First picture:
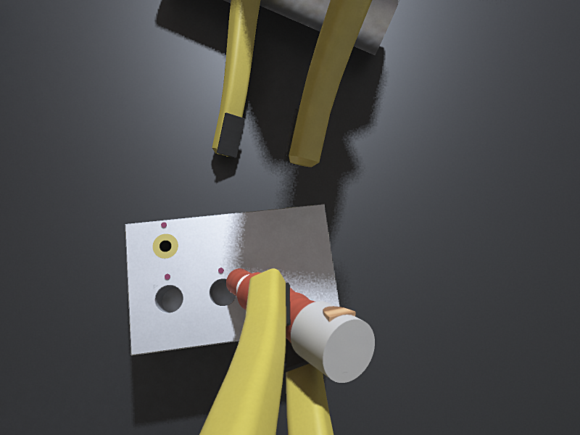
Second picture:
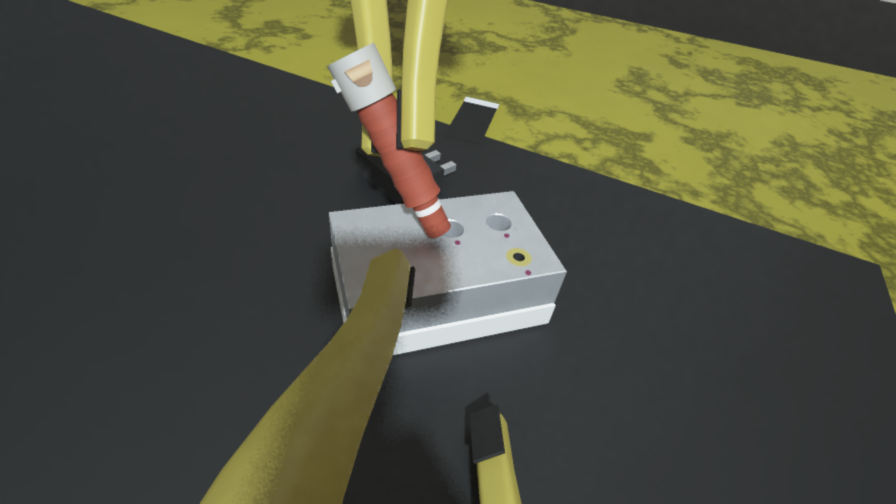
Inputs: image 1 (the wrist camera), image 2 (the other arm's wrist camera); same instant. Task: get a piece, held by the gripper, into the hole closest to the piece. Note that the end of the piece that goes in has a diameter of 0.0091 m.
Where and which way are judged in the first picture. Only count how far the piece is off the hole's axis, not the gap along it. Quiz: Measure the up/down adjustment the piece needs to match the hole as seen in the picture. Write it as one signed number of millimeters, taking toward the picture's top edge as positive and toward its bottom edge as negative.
-3.8 mm

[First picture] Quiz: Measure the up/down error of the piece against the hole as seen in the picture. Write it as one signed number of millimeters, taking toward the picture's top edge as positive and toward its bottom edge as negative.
+3.8 mm
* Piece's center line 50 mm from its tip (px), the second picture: (370, 93)

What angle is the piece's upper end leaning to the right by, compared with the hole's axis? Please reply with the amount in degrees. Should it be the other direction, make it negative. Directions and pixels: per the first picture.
+26

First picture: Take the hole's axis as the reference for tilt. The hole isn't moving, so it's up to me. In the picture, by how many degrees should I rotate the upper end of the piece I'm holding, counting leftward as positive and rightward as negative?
26°
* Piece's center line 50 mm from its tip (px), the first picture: (320, 332)
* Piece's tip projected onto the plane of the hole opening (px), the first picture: (237, 281)
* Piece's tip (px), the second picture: (439, 231)
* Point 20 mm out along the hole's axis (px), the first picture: (219, 287)
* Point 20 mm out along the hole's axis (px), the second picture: (457, 182)
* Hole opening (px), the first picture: (223, 292)
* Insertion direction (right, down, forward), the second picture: [-0.10, 0.72, 0.69]
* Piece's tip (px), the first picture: (237, 280)
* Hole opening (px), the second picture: (450, 228)
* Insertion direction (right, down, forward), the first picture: [-0.09, 0.23, 0.97]
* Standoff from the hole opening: 2.5 mm

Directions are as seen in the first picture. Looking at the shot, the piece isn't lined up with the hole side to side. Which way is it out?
Right
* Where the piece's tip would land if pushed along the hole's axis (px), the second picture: (438, 236)

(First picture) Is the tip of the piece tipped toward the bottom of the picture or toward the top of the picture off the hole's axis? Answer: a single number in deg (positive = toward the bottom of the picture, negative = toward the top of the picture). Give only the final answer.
-20
